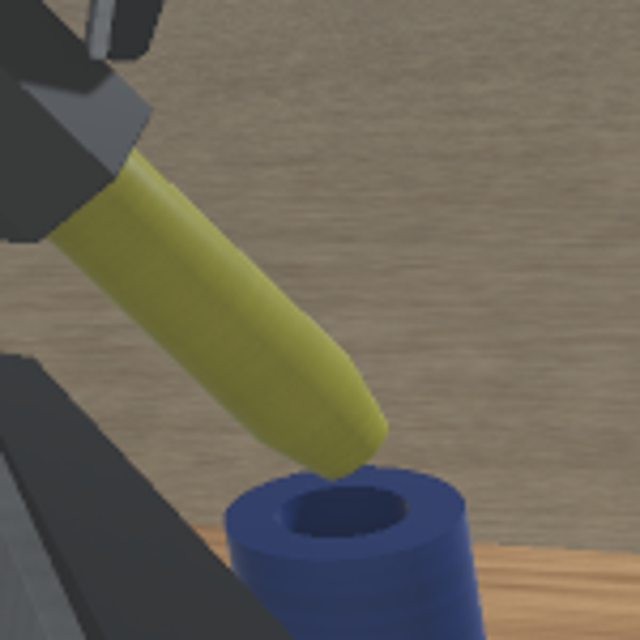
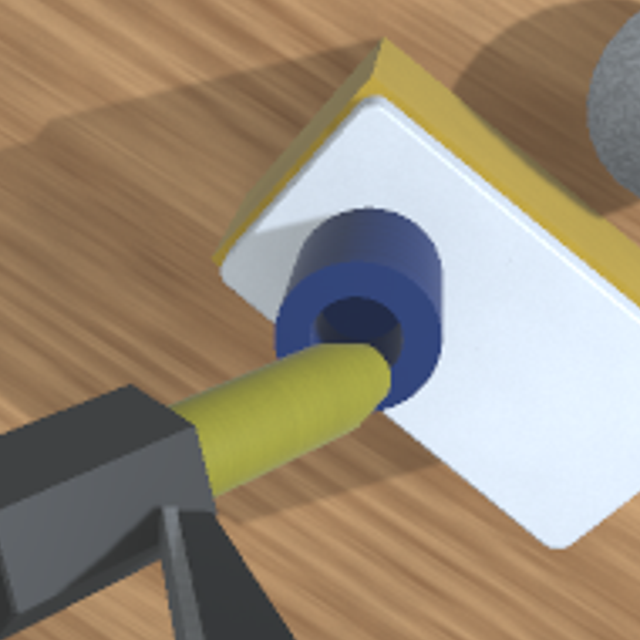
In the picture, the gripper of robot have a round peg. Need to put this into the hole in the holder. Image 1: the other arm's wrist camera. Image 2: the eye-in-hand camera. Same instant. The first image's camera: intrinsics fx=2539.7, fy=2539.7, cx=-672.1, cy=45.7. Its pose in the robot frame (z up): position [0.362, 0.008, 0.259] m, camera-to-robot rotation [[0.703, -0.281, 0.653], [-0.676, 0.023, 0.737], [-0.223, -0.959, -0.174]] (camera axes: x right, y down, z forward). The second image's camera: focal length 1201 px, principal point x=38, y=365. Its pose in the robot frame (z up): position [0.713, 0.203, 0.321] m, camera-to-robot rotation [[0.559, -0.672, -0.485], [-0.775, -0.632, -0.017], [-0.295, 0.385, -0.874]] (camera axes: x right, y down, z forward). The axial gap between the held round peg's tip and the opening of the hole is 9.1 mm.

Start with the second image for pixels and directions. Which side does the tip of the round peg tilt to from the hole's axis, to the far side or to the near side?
near side
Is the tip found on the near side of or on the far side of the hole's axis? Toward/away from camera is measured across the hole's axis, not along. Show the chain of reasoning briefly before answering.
The second image: tip at x=364, y=373, hole at x=356, y=339
The first image: tip at x=353, y=448, hole at x=342, y=511
Let g be the gap along the axis, d the offset away from the second image's camera, and s the offset to the right in the second image
s ≈ 2.3 mm
In the second image it looks 5.5 mm out along the axis: 0.37 g + 0.93 d - 0.01 s = 5.5
In the first image it looks 7.6 mm out along the axis: 0.92 g - 0.4 d + 0.04 s = 7.6
Solving: g = 9.2 mm, d = 2.3 mm
So: far side
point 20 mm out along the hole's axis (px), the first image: x=317, y=362
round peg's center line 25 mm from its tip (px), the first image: x=211, y=310
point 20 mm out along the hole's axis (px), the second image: x=348, y=384
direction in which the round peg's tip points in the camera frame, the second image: [0.78, -0.28, 0.56]
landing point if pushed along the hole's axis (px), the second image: x=367, y=353
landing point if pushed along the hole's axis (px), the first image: x=364, y=516
